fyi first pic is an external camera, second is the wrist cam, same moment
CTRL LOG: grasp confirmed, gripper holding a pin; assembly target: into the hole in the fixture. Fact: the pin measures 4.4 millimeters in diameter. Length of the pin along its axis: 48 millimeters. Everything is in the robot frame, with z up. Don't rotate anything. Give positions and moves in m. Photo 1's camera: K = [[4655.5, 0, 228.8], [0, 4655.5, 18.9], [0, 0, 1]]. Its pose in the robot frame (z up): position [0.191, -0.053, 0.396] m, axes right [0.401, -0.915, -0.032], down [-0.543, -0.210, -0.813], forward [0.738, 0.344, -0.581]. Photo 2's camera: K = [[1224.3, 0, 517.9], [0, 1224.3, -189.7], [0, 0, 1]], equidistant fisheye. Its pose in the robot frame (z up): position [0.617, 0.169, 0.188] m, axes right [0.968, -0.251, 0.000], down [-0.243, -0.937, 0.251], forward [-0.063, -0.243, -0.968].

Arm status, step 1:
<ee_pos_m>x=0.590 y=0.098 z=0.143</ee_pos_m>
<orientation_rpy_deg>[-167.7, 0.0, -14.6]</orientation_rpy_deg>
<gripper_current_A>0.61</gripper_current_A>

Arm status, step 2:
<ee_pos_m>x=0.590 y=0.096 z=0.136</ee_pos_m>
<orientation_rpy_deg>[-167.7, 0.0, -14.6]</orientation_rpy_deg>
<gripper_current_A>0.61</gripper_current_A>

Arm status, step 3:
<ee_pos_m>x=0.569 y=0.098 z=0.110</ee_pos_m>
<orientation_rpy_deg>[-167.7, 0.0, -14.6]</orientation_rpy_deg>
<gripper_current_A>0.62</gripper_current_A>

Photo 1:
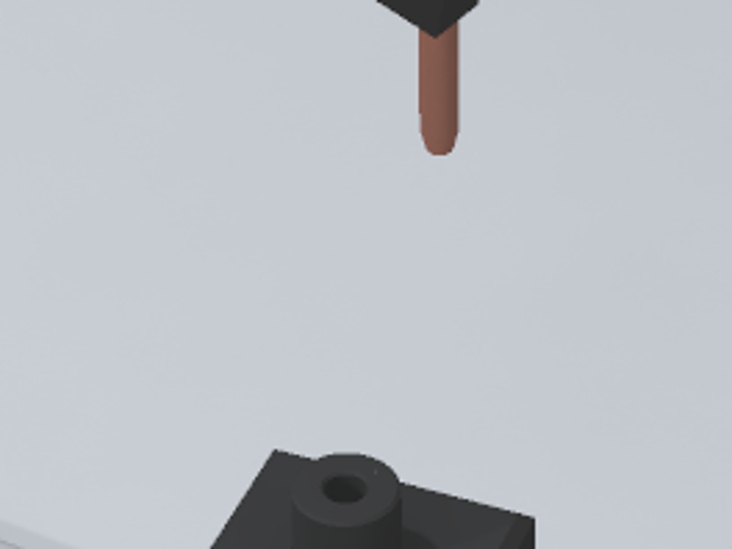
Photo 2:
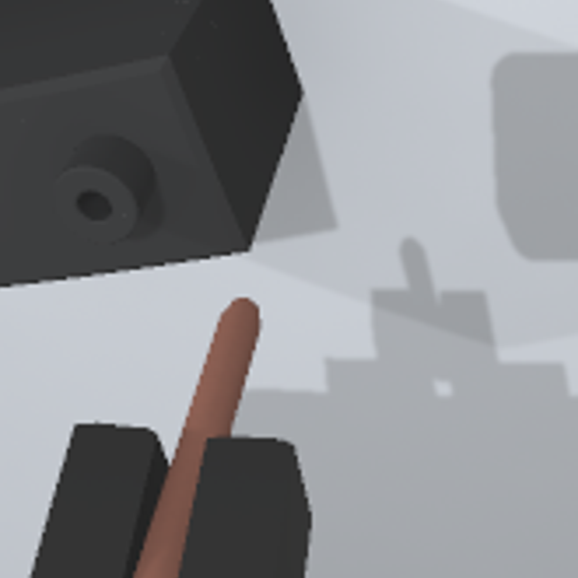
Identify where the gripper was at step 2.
x=0.590 y=0.096 z=0.136
